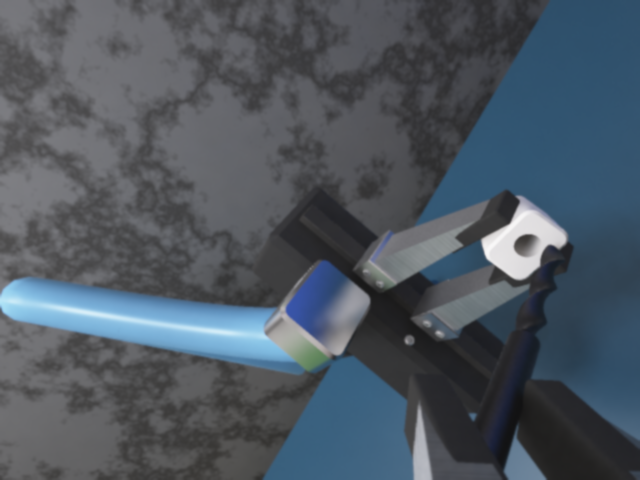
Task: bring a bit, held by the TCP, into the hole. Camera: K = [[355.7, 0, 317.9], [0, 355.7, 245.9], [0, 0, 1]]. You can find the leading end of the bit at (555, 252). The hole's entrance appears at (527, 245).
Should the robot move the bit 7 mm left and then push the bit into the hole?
No. Swing the bit's tail end 19° right and 10° toward the top of the picture, pivoting on its leading end. Then make that move, and guide it straight in.

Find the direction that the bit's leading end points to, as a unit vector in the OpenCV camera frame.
[0.60, -0.43, 0.67]

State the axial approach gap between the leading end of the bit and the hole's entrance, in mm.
3

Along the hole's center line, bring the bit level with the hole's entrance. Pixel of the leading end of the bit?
(552, 248)
